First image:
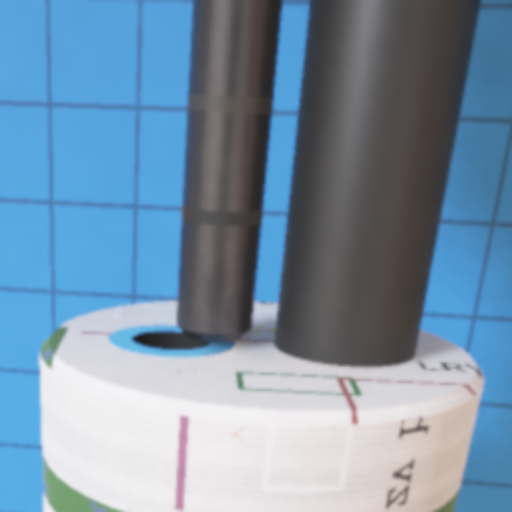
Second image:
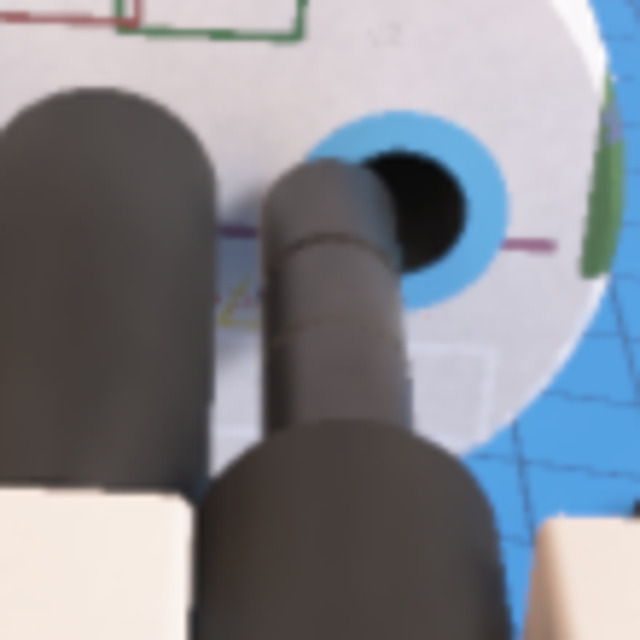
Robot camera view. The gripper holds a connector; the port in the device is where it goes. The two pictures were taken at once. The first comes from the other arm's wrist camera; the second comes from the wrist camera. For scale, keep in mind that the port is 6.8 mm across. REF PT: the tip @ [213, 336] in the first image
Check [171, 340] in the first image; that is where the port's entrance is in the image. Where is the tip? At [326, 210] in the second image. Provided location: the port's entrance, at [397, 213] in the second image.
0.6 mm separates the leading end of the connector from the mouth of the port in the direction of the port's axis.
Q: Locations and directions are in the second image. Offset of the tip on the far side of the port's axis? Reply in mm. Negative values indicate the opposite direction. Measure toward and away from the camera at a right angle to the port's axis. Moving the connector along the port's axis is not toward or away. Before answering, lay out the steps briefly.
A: The second image: tip at [326, 210], port at [397, 213]
The first image: tip at [213, 336], port at [171, 340]
Let g be the gap along the axis, d the offset away from the second image's camera, and s the offset to the right in the second image
s ≈ -3.4 mm
In the second image it looks -0.6 mm out along the axis: 0.43 g + 0.9 d + 0.03 s = -0.6
In the first image it looks 0.5 mm out along the axis: 0.97 g + 0.24 d - 0.03 s = 0.5
Solving: g = 0.6 mm, d = -0.8 mm
Final answer: -0.8
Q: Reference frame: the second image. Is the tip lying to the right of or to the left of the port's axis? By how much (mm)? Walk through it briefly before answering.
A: Tip at [326, 210], port at [397, 213]
Gap along the axis ≈ 0.6 mm
Pushed straight in, it lands at [326, 204]
Its miss has a component of 70.3 px left
Scale that way ≈ 20.87 px/mm
Offset = 70.3 / 20.87 = 3.4 mm
Final answer: left, 3.4 mm
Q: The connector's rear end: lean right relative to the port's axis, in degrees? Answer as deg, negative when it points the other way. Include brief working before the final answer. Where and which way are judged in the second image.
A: Tip at [326, 210]
30 mm back along its center line: [343, 552]
If it were straight, that would be at [345, 554]
The difference has a component of 1.6 px left
At about 26.62 px/mm, that's 1.6 / 26.62 = 0.1 mm
Its rear end leans asin(0.1 / 30) = 0° that way
Final answer: 0
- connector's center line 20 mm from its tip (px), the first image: [233, 55]
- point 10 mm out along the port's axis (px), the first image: [177, 211]
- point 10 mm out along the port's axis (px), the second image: [408, 310]
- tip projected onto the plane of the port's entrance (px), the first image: [212, 343]
